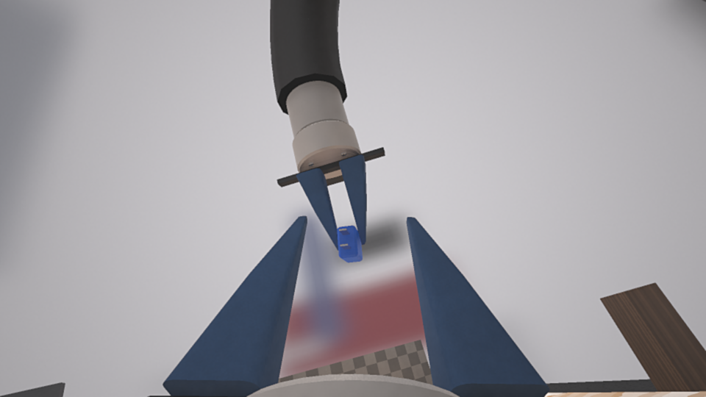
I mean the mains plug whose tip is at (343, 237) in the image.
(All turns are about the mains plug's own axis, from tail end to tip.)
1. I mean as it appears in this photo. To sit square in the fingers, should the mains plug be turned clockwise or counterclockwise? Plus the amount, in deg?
10 deg counterclockwise

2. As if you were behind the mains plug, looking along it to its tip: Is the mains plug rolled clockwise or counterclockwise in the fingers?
Counterclockwise

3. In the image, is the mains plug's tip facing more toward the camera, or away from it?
Toward
